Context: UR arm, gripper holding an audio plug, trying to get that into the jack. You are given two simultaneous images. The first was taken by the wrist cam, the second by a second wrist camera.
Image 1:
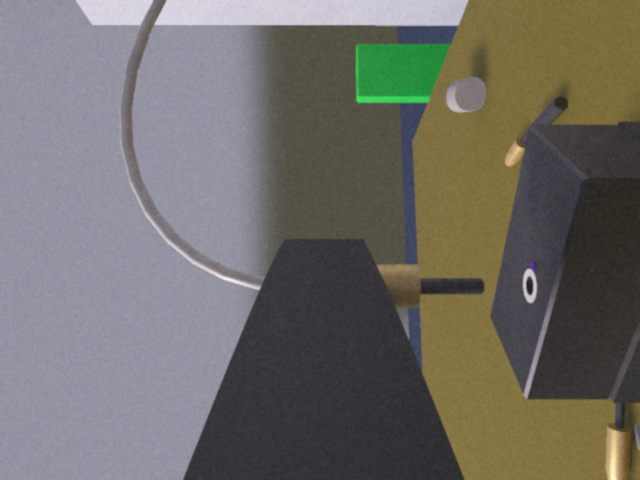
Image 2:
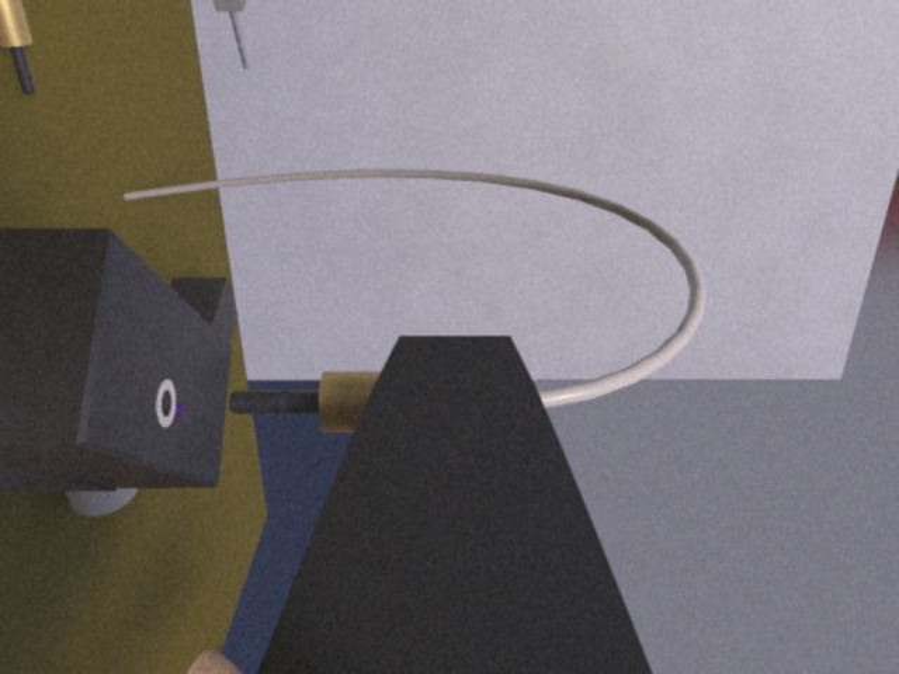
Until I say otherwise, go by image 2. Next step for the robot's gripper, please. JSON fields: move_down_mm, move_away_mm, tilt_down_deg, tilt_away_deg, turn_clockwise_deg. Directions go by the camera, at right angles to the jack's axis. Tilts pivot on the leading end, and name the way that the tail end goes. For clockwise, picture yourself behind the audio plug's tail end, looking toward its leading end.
{"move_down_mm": 0.2, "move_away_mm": 0.2, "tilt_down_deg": 0, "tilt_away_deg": 0, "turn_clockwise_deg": 0}
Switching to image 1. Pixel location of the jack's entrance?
(529, 285)
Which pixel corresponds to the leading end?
(482, 286)
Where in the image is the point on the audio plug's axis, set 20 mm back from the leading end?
(388, 286)
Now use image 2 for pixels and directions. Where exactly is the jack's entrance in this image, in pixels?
(166, 403)
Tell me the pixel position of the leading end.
(231, 402)
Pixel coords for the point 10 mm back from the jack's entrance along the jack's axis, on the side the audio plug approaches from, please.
(232, 403)
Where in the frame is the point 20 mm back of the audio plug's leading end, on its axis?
(363, 402)
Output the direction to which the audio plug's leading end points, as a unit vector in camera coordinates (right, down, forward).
[-1.00, 0.00, 0.00]
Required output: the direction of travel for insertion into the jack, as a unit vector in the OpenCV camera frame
[-1.00, 0.00, 0.00]
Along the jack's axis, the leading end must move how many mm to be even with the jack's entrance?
9.8 mm
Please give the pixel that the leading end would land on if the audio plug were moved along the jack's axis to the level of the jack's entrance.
(165, 402)
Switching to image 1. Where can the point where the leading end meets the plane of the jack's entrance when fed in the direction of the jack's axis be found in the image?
(529, 286)
